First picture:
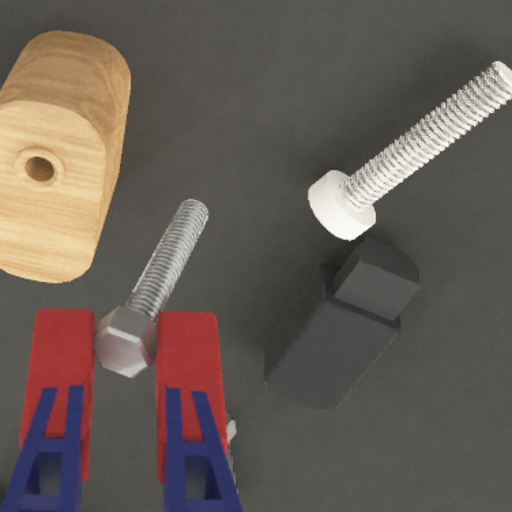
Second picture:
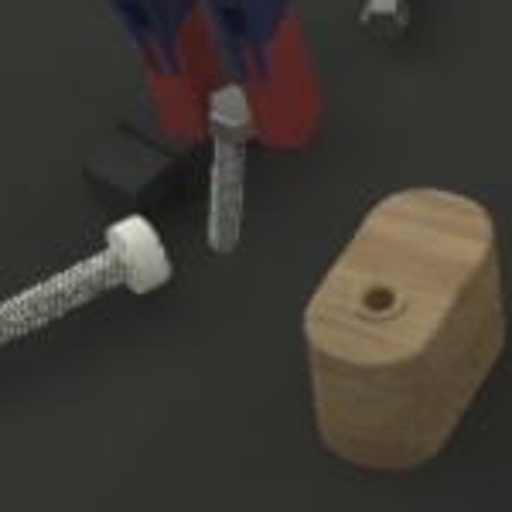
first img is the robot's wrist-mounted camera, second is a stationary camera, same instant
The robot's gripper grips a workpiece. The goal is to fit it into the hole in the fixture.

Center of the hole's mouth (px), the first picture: (38, 171)
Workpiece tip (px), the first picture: (194, 210)
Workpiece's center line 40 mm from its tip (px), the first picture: (119, 355)
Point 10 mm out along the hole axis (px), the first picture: (25, 201)
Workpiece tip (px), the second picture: (222, 240)
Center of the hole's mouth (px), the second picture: (378, 296)
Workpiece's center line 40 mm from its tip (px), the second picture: (234, 103)
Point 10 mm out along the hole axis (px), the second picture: (374, 260)
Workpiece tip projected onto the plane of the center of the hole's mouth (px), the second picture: (226, 261)
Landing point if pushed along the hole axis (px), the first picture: (197, 191)
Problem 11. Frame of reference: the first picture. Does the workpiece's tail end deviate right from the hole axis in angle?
No
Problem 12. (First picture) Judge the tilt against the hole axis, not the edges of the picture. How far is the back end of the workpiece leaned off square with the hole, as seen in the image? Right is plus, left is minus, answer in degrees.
-11°
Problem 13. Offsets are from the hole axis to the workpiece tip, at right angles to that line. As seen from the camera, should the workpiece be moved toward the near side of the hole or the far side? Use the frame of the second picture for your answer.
near
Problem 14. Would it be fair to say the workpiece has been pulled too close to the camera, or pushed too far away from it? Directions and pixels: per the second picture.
pushed
